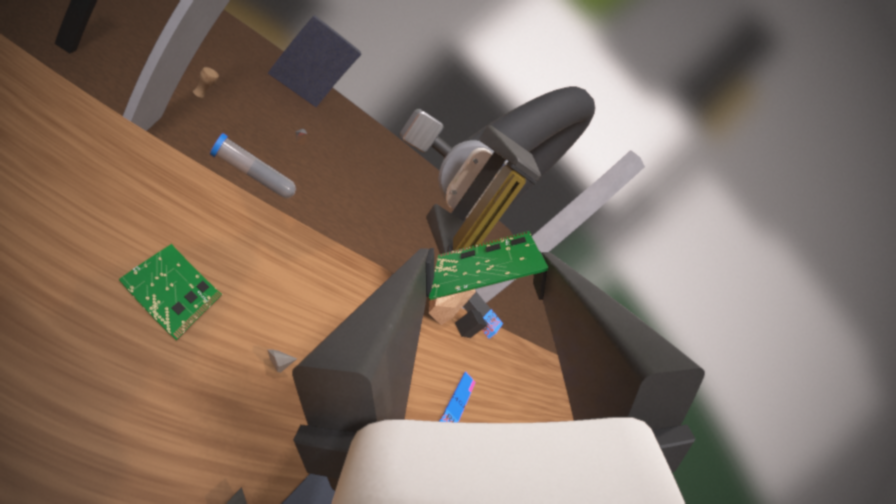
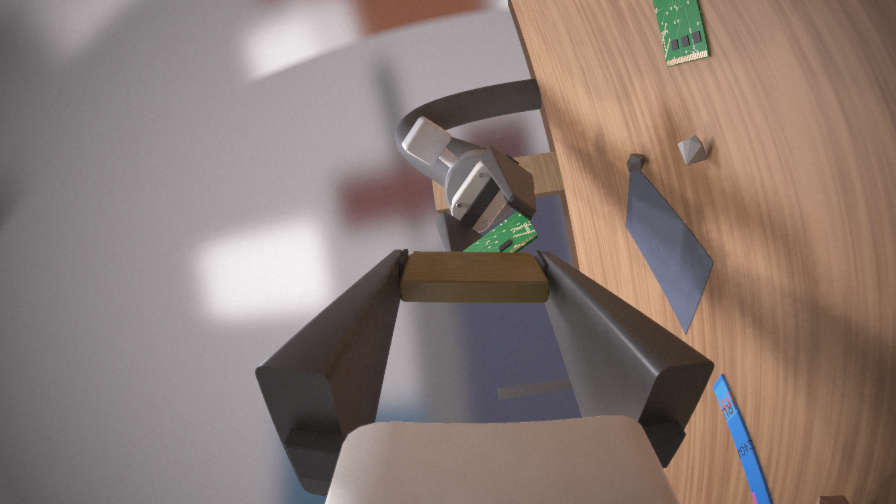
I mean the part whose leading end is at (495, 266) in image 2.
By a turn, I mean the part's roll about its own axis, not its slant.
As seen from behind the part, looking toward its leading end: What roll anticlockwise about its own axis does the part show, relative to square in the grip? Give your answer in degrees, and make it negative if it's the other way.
17.4
